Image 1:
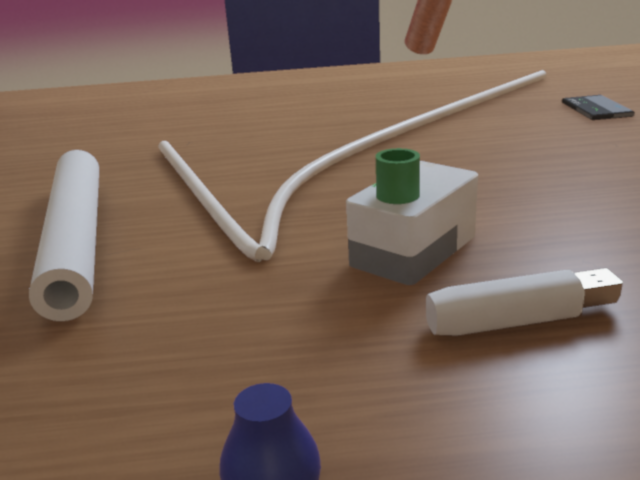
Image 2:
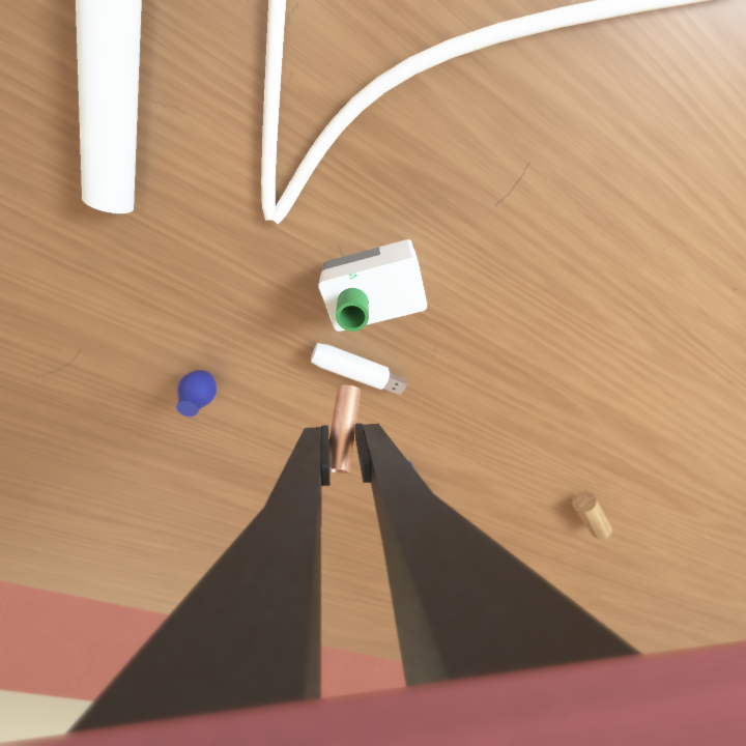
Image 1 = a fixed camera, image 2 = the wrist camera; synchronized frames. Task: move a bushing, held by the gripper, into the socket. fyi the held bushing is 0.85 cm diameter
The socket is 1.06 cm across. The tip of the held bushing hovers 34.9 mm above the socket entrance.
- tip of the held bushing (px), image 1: (419, 43)
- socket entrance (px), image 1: (397, 155)
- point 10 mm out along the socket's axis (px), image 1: (397, 123)
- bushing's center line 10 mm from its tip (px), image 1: (429, 14)
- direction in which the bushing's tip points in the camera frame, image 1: [-0.16, 0.55, 0.82]
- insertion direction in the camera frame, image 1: [0.05, 0.90, 0.44]
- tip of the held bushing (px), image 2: (349, 389)
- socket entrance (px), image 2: (352, 317)
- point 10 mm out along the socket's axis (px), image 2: (351, 329)
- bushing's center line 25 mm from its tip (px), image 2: (339, 458)
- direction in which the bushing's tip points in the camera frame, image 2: [0.11, -0.92, 0.37]
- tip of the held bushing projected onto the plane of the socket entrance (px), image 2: (351, 338)
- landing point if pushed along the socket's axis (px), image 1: (418, 164)
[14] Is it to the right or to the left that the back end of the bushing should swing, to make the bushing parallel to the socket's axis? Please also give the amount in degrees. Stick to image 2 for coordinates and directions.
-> right, 5°
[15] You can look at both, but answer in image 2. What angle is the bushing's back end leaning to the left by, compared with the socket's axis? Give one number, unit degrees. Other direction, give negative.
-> 5
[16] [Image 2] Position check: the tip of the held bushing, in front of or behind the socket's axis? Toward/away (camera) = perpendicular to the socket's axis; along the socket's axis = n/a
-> behind
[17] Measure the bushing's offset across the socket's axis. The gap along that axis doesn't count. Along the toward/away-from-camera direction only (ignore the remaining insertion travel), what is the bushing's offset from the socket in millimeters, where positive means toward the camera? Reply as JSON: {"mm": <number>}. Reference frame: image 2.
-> {"mm": -10}
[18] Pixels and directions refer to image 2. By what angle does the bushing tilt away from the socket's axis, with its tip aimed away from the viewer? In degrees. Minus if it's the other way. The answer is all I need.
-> -32
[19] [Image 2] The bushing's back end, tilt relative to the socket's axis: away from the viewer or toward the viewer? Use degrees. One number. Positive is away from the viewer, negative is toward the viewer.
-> 32
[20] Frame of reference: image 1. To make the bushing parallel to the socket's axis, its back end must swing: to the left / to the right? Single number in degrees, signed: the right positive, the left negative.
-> -15
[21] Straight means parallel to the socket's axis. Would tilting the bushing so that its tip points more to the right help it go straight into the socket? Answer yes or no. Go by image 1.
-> yes
